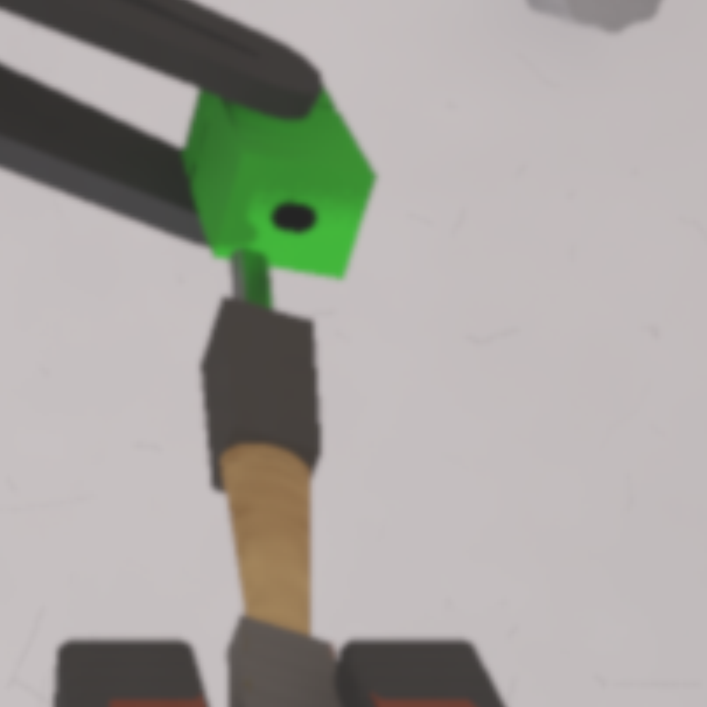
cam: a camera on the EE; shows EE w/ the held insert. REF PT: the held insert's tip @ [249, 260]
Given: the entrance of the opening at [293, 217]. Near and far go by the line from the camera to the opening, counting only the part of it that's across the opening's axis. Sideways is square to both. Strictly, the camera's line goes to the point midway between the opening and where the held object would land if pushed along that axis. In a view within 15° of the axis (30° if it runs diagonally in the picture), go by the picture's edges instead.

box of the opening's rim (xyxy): [271, 202, 316, 233]
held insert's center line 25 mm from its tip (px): [262, 419]
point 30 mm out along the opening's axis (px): [374, 402]
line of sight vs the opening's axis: 33.8°

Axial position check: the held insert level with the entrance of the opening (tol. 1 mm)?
no
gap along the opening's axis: 4 mm
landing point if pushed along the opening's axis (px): [242, 240]
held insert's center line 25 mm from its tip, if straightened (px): [307, 419]

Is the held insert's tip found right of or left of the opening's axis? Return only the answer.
left

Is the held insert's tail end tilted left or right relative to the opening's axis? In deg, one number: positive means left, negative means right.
8.5

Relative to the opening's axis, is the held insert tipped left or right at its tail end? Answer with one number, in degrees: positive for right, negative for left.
-8.5

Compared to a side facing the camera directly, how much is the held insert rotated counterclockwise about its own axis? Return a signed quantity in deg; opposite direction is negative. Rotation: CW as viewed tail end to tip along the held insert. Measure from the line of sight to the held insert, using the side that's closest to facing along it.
-18.9
